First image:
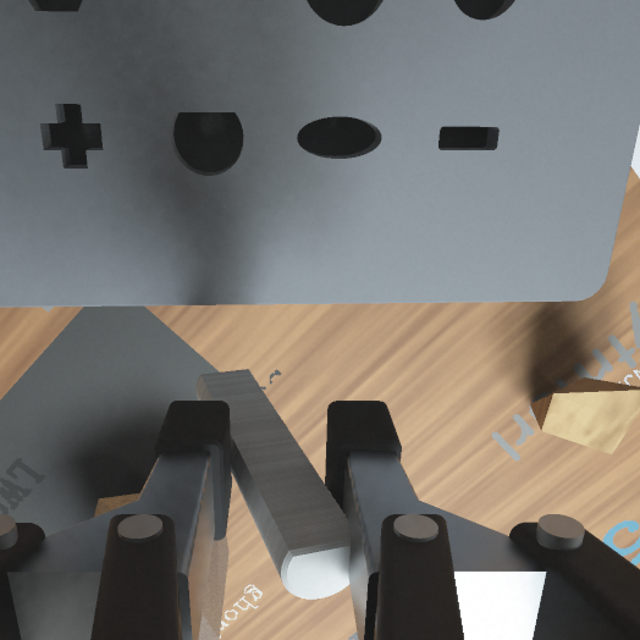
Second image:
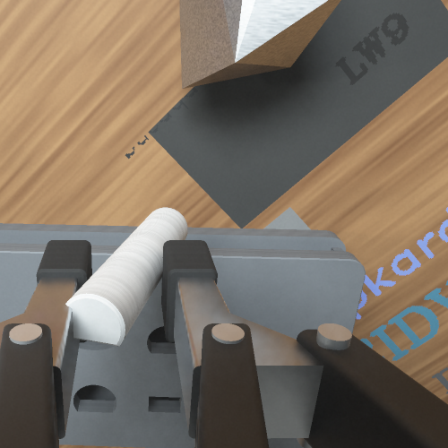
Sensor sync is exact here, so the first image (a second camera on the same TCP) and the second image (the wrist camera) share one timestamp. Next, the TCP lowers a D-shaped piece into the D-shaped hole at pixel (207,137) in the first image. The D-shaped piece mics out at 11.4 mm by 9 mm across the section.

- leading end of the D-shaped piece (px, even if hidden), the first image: (224, 385)
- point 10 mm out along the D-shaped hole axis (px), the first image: (204, 140)
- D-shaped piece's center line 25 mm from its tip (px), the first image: (259, 448)
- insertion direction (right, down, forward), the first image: [-0.07, -0.44, 0.89]
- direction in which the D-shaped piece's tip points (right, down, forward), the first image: [-0.31, -0.47, 0.83]
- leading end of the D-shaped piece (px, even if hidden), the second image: (167, 227)
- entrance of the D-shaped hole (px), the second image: (167, 343)
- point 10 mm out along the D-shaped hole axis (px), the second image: (167, 362)
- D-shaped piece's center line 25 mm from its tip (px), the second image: (141, 261)
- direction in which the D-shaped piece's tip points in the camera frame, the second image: [0.28, -0.36, 0.89]
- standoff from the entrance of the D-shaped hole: 11.0 mm
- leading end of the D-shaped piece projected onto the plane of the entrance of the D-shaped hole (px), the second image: (166, 214)
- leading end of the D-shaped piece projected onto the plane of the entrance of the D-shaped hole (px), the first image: (225, 365)
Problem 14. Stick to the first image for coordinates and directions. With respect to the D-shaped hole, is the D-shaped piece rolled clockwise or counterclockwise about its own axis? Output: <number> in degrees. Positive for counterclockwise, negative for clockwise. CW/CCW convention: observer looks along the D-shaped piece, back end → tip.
0
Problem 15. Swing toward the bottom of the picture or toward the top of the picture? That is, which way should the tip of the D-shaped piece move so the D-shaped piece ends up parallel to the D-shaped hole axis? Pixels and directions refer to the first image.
down
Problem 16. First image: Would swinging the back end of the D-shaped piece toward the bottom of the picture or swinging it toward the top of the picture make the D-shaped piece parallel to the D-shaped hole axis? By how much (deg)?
3 deg up
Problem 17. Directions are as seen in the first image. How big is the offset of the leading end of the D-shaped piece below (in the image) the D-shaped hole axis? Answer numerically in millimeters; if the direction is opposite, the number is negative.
43.6
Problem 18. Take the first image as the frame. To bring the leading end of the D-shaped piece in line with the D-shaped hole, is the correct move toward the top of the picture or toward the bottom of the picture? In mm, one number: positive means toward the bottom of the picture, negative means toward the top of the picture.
-43.6
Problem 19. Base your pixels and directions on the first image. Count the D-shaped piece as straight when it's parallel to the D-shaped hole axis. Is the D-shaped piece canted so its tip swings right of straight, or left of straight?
Left
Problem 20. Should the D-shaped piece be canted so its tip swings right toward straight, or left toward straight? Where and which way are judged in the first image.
Right
